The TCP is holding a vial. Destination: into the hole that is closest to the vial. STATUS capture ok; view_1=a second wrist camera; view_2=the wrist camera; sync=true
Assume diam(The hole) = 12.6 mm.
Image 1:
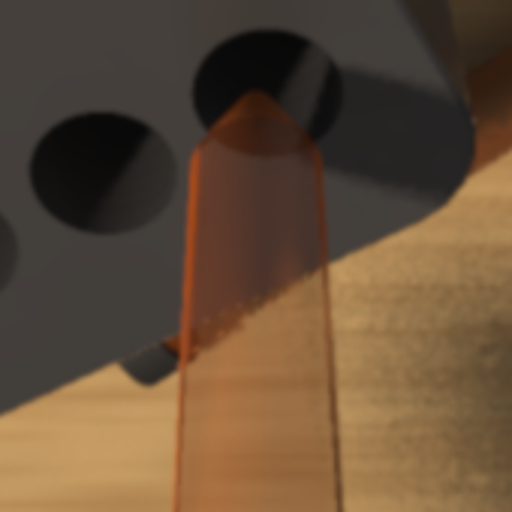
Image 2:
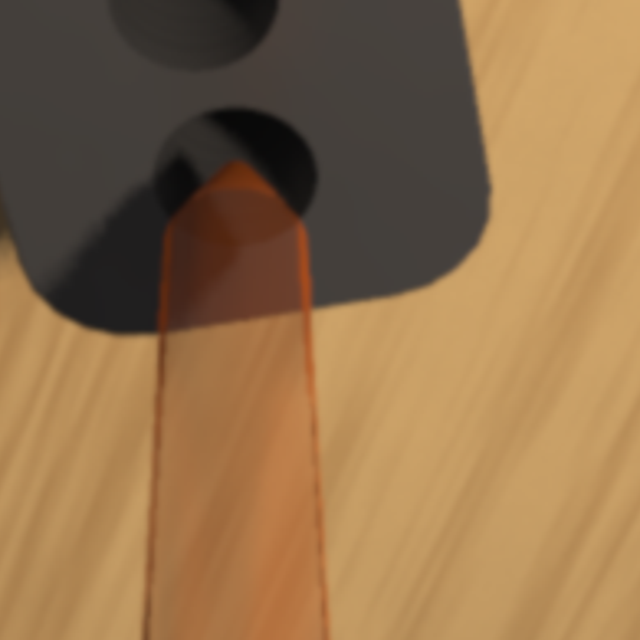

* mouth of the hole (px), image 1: (267, 94)
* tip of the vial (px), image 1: (256, 104)
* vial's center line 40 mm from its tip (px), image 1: (257, 474)
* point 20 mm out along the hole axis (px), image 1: (269, 248)
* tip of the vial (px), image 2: (235, 175)
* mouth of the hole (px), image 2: (235, 177)
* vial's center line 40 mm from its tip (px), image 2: (235, 579)
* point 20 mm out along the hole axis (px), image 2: (235, 348)
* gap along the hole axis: 1.1 mm
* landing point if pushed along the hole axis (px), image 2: (235, 166)
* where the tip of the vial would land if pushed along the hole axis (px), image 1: (256, 97)
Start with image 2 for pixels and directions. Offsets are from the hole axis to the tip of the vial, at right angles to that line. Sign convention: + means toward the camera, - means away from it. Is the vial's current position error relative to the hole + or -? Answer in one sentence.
The error is +.
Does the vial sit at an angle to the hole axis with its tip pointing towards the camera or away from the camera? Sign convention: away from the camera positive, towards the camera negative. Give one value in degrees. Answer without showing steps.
0
